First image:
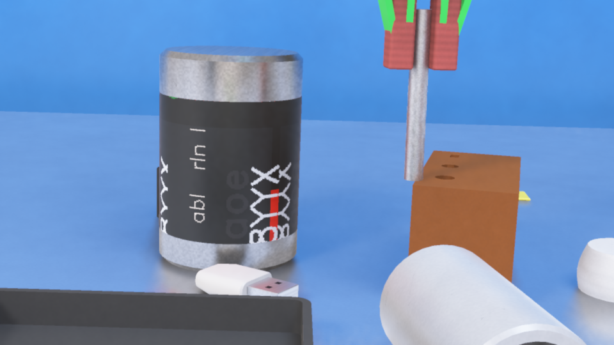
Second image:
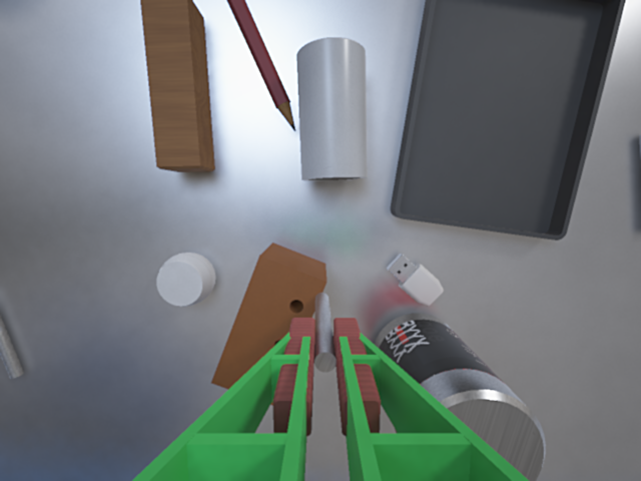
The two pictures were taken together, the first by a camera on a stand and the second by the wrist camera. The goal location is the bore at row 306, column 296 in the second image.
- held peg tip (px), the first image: [413, 179]
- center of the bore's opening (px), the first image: [444, 177]
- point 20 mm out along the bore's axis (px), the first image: [448, 117]
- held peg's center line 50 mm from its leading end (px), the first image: [420, 24]
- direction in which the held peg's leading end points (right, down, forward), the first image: [-0.02, 0.98, 0.21]
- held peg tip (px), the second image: [321, 299]
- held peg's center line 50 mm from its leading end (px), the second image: [325, 353]
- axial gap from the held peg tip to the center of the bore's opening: 0 mm
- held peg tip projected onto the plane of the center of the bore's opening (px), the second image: [321, 298]
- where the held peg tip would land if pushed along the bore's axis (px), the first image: [413, 179]
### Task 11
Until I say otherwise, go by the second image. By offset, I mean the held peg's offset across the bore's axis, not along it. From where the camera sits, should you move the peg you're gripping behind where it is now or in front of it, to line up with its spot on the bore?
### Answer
Behind
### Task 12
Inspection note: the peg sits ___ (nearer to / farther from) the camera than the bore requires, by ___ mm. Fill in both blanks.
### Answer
Nearer to, 5 mm
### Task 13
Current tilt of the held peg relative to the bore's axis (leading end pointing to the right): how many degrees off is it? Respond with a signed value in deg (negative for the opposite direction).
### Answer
-1
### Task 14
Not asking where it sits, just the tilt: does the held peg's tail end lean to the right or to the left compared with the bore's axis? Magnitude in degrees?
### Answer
right, 1 deg
